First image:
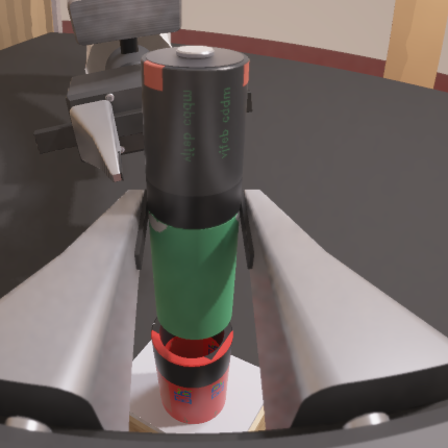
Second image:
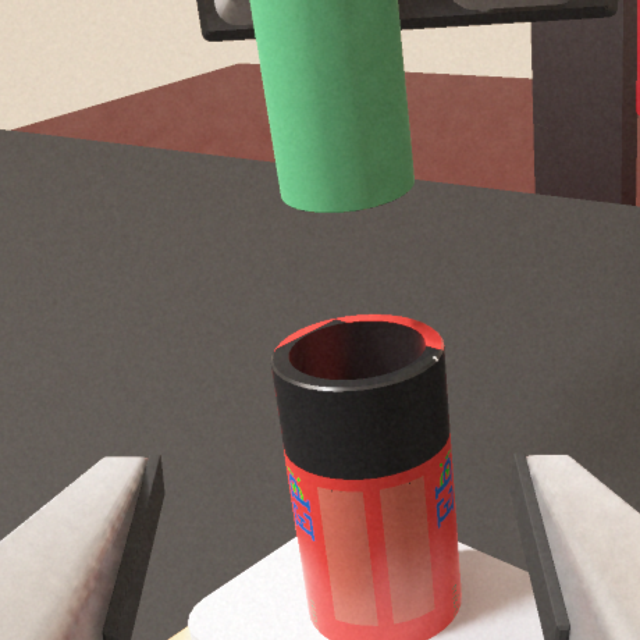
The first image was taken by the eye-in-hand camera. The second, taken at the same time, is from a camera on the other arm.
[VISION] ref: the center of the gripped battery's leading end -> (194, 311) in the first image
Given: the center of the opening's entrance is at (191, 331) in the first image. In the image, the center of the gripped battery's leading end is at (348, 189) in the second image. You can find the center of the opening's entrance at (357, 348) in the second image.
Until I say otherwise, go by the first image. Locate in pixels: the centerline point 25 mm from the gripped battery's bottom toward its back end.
(194, 242)

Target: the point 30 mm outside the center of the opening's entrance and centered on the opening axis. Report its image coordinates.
(190, 271)

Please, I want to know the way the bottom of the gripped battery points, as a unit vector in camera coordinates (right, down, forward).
[-0.03, 0.89, 0.45]

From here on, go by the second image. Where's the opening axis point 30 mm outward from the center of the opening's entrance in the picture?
(336, 162)

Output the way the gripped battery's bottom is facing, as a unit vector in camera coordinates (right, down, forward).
[0.10, 0.86, 0.50]

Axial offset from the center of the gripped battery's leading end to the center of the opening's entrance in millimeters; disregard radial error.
23 mm

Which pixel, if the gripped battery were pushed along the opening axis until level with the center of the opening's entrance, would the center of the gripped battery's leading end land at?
(362, 324)

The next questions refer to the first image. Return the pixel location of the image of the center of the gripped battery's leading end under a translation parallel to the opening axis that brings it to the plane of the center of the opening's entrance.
(195, 354)

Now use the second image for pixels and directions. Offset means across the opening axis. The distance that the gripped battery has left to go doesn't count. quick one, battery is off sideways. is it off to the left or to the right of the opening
to the right

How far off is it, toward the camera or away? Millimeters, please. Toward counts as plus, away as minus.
-9 mm

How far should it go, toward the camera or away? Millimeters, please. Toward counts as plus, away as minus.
+9 mm

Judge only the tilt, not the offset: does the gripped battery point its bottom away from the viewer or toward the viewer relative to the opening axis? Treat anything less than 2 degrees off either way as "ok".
away

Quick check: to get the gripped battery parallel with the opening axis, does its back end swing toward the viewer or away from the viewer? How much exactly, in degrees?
3.5 degrees away

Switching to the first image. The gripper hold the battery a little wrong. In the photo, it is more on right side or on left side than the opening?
Right side

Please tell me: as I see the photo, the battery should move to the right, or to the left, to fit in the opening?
To the left

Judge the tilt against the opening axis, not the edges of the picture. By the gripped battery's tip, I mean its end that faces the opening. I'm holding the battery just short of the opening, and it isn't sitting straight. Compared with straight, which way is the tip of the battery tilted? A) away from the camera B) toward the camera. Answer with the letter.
B

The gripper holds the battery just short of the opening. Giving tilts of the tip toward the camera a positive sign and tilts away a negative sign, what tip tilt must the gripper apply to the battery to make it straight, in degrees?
-3.7°
